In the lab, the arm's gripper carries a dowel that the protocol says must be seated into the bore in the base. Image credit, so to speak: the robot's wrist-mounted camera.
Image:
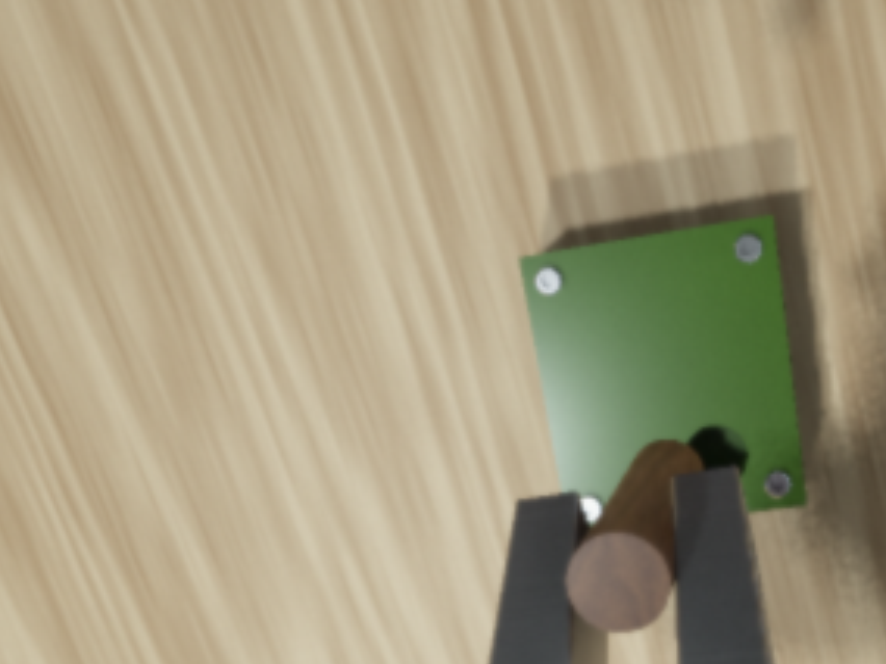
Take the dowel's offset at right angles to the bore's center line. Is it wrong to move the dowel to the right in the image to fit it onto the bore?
No

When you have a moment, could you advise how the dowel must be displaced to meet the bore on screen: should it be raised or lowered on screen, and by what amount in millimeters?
Lowered, 12 mm

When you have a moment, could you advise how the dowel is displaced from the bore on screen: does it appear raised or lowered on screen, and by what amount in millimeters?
Raised, 12 mm
